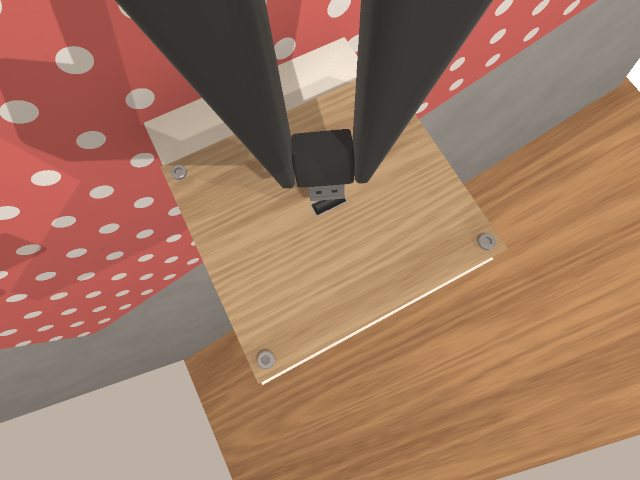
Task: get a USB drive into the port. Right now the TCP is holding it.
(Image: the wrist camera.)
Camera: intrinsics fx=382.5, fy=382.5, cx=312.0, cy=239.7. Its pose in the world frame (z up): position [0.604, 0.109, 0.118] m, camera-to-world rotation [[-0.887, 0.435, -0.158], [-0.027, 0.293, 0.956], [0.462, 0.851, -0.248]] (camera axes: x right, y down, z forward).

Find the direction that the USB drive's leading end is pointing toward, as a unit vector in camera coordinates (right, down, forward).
[0.09, 0.39, 0.92]

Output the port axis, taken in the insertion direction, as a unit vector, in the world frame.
[-0.03, 1.00, 0.00]

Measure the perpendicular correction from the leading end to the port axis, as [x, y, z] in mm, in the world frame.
[-0.6, 0.0, 0.6]

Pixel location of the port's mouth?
[328, 202]

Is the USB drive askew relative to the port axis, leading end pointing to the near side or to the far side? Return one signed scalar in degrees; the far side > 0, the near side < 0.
-6

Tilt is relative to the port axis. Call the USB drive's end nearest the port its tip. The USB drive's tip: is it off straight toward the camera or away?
Toward, by 6°.

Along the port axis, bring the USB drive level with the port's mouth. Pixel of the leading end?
[326, 202]

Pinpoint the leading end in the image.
[327, 194]

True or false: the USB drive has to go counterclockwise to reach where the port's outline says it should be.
True.

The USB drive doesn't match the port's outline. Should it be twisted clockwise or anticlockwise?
anticlockwise

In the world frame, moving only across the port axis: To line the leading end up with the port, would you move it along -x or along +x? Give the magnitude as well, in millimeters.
-x, 1 mm

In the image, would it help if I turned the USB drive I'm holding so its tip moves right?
No

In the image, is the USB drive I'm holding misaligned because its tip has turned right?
Yes

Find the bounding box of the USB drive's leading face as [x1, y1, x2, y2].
[309, 187, 344, 201]

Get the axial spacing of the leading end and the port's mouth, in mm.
7 mm

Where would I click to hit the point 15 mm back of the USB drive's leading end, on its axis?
[324, 170]

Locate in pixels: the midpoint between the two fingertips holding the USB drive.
[323, 166]
